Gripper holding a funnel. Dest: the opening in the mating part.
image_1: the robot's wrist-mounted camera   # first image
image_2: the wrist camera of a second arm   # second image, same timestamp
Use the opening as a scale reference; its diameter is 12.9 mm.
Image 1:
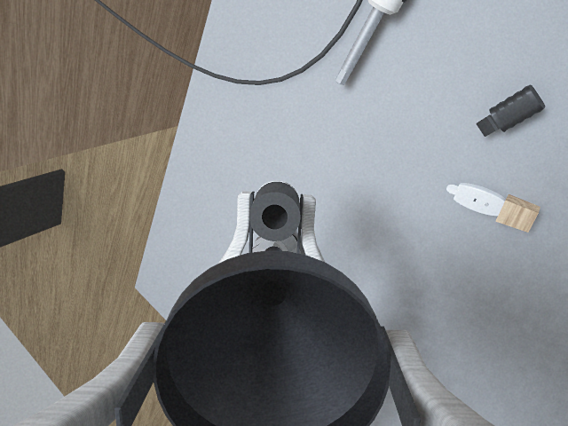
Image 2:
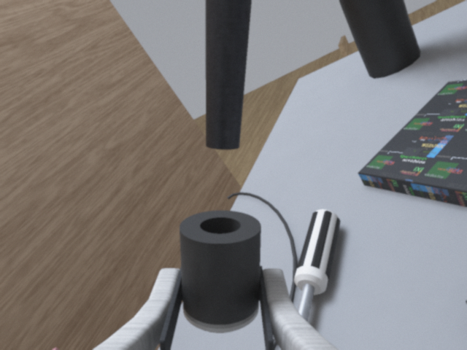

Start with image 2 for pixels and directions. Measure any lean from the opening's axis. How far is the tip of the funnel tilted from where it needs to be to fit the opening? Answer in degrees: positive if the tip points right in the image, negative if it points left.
-3°
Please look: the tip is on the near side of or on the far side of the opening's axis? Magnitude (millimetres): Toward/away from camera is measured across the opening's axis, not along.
10.1 mm to the near side
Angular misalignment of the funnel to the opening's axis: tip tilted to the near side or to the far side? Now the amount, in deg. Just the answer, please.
0°
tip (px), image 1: (273, 255)
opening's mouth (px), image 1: (274, 217)
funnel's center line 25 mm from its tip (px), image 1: (273, 279)
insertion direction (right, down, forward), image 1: [0.03, -0.27, 0.96]
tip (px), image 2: (222, 146)
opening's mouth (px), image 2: (220, 225)
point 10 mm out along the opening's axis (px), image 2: (220, 195)
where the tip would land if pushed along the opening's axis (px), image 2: (223, 239)
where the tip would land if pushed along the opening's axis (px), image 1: (276, 236)
